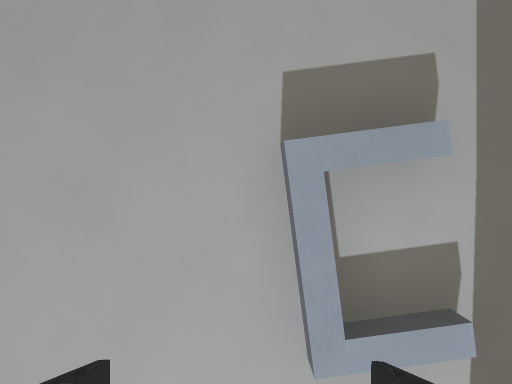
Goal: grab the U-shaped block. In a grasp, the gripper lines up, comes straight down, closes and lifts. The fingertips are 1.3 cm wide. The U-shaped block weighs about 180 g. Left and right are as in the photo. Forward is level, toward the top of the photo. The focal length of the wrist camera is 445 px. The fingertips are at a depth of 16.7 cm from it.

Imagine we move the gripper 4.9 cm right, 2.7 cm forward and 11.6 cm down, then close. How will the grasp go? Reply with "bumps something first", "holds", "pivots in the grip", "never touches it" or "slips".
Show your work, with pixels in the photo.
Open fingertips: (244, 253) and (397, 255)
Their height above the table: 1.6 cm
Way in: clear.
The fingers overlap it by 1.5 cm from their tips.
Width at the pads: 2.3 cm
Once gripped, the pads press on it about 5° from head-on.
Weight: about 180 g
Center of mass: (353, 249), 2.6 cm horizontally from the middle of where it's gripped
The pads can hold that.
Answer: holds
